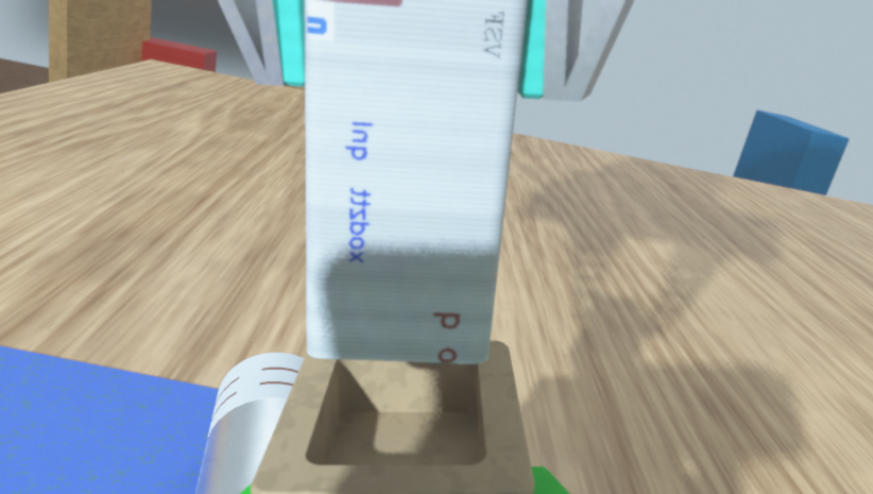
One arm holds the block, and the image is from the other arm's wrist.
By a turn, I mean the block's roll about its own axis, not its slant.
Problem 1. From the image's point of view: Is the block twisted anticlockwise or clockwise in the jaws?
anticlockwise
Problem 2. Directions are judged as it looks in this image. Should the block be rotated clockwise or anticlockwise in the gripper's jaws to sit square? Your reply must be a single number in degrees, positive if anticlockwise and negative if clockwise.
-24
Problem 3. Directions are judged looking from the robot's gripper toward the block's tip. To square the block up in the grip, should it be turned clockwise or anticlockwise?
clockwise
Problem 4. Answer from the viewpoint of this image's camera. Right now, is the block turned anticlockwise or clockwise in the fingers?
anticlockwise
